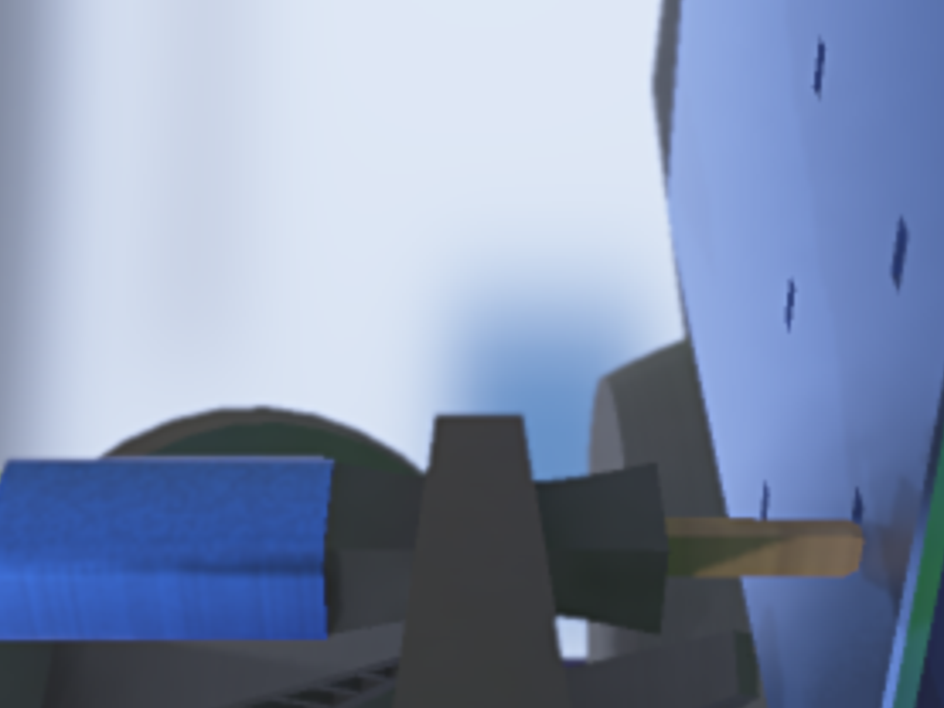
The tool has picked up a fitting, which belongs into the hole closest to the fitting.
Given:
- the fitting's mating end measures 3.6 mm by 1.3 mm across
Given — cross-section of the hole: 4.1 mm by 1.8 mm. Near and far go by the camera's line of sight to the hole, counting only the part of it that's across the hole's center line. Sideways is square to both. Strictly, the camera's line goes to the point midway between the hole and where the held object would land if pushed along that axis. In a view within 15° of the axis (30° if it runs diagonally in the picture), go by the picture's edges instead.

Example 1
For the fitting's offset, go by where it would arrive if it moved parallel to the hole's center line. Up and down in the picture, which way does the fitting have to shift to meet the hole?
Up
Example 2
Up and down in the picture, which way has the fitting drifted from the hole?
Down
